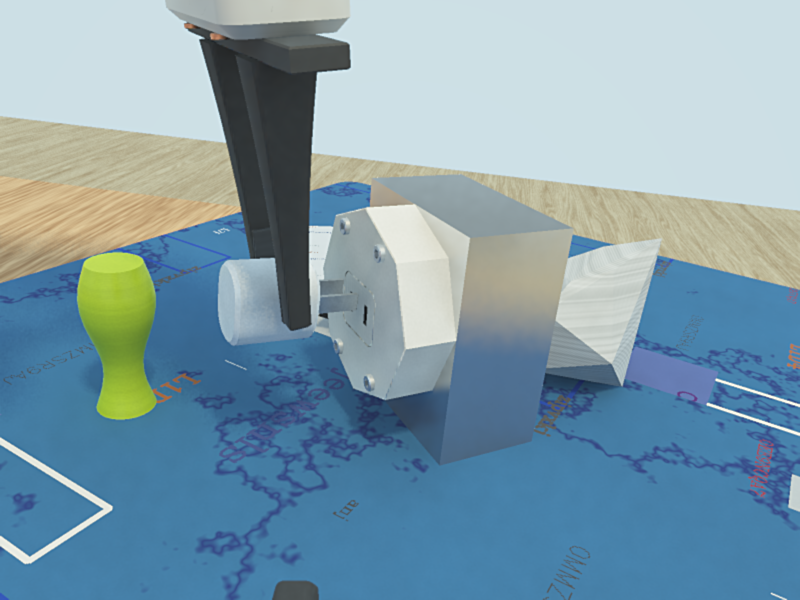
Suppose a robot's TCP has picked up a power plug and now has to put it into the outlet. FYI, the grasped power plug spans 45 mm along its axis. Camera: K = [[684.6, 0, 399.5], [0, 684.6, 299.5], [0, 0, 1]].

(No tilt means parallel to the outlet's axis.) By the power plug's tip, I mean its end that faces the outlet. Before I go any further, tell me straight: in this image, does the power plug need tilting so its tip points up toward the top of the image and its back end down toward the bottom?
Yes
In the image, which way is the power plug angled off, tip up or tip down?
Tip down
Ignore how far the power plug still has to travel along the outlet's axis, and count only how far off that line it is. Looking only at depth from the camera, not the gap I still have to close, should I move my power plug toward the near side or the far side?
Toward the far side.
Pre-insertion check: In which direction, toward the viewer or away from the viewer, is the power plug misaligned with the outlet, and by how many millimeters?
Toward the viewer, 2.9 mm
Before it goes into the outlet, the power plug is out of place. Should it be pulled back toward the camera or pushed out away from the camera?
Pushed out
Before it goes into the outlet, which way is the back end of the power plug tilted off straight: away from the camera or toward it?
The back end is tilted 2° toward the camera.
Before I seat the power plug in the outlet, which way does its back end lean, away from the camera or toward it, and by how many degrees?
Toward the camera, by 2 degrees.
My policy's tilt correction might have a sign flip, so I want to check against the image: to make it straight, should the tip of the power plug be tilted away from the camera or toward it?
The tip should be tilted toward the camera.
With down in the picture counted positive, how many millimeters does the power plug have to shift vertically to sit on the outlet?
5.7 mm
